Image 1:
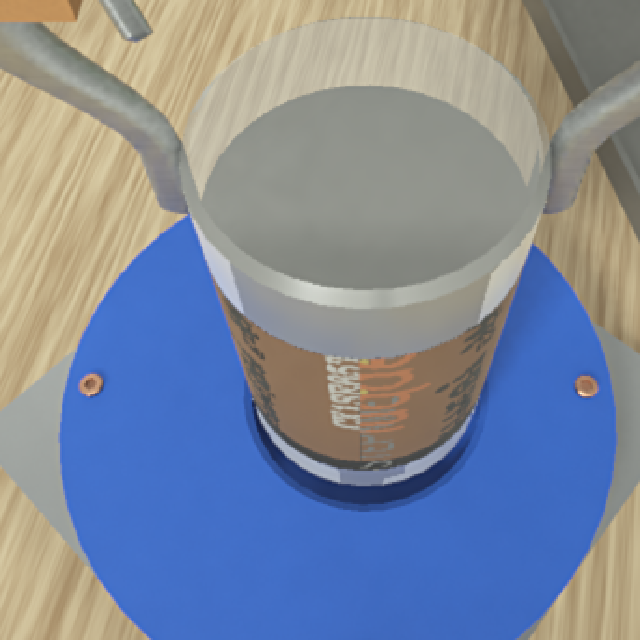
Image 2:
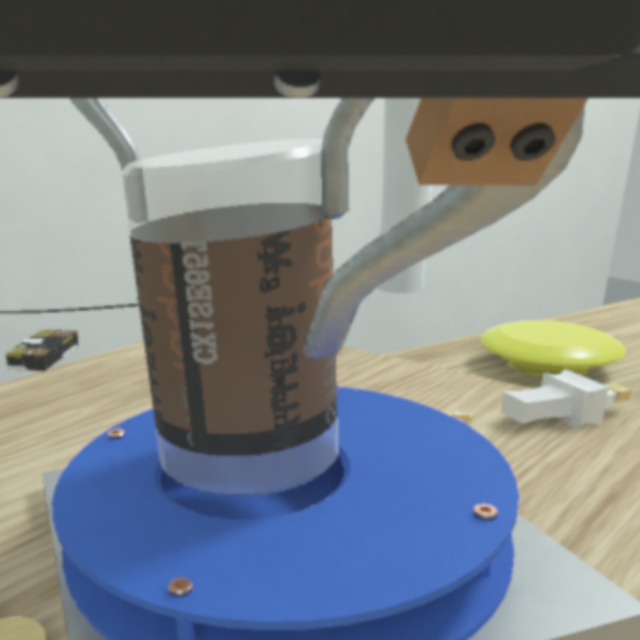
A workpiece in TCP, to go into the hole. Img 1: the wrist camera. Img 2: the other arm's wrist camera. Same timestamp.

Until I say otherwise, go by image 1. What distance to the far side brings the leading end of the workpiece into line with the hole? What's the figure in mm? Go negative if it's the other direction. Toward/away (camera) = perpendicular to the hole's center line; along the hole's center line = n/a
-1
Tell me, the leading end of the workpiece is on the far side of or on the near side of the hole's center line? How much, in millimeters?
1 mm to the far side
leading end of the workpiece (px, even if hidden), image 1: (365, 374)
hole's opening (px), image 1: (366, 385)
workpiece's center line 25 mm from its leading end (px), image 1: (365, 335)
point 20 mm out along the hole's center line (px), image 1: (366, 357)
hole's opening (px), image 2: (250, 465)
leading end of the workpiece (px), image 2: (247, 452)
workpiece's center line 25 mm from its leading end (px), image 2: (242, 387)
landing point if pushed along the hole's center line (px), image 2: (248, 467)
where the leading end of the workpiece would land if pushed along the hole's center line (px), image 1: (365, 381)
